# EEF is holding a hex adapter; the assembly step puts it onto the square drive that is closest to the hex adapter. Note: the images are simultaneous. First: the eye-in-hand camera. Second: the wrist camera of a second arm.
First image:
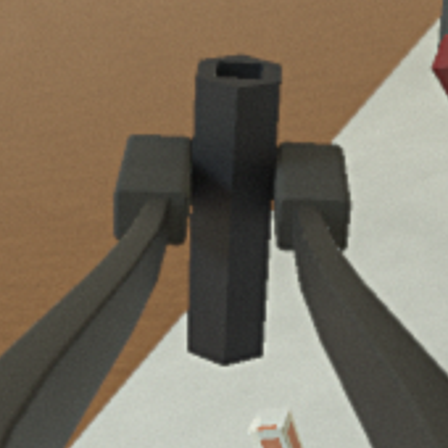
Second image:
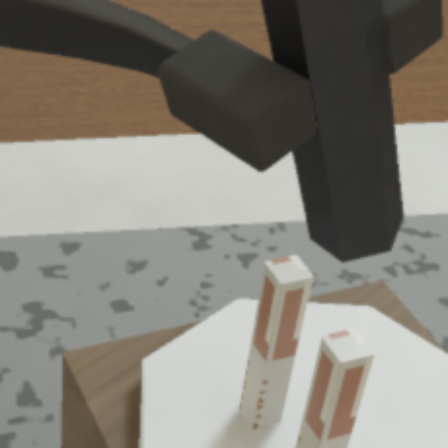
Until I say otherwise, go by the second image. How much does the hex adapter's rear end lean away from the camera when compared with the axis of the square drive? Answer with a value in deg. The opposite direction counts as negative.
-14
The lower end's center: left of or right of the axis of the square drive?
left
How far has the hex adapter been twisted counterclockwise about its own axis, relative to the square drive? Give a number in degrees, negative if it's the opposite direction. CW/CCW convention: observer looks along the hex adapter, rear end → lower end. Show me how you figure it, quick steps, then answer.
Across its lower end, its midline runs from [326, 252] to [387, 206]
Matched to the square drive, that would run from [320, 247] to [392, 210]
So it's rolled about 13° counterclockwise
Answer: 13
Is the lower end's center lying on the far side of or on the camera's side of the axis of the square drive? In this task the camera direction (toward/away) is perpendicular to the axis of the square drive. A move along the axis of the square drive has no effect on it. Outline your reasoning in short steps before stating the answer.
The second image: lower end at [356, 228], square drive at [348, 344]
The first image: lower end at [226, 343], square drive at [269, 419]
Let g be the gap along the axis, d the offset away from the second image's camera, and s the offset to the right in the second image
s ≈ -3.0 mm
In the second image it looks 17.0 mm out along the axis: 0.75 g + 0.66 d + 0.01 s = 17.0
In the first image it looks 13.9 mm out along the axis: 0.85 g - 0.22 d + 0.48 s = 13.9
Solving: g = 19.1 mm, d = 4.1 mm
Answer: far side
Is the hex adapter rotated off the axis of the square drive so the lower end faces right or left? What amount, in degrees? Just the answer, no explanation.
right, 15 degrees
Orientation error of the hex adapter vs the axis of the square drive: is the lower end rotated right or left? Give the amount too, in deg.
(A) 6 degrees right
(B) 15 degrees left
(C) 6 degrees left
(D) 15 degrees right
D
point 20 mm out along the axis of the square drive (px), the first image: [233, 322]
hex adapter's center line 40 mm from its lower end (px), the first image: [237, 116]
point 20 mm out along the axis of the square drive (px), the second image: [374, 244]
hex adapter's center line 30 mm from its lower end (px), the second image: [332, 69]
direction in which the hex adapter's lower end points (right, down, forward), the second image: [0.25, 0.65, 0.72]
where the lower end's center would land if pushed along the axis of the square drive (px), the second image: [333, 324]
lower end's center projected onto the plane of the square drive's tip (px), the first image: [261, 436]
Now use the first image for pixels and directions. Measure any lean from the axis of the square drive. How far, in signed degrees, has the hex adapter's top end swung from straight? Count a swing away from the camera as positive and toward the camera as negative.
-8°
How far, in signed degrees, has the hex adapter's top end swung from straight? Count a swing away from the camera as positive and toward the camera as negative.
-8°
